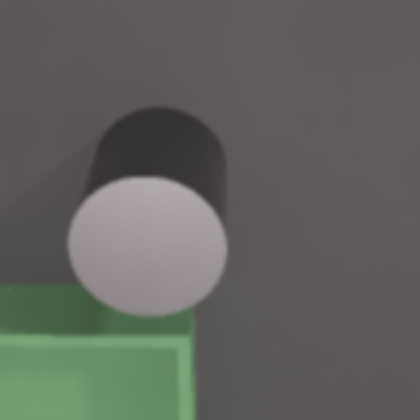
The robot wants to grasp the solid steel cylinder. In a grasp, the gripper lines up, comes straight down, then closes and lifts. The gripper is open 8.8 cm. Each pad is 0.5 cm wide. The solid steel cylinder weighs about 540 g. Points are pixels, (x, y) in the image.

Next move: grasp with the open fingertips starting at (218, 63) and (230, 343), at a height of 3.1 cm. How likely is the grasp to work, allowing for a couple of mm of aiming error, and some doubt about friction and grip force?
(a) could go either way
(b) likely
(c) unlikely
c
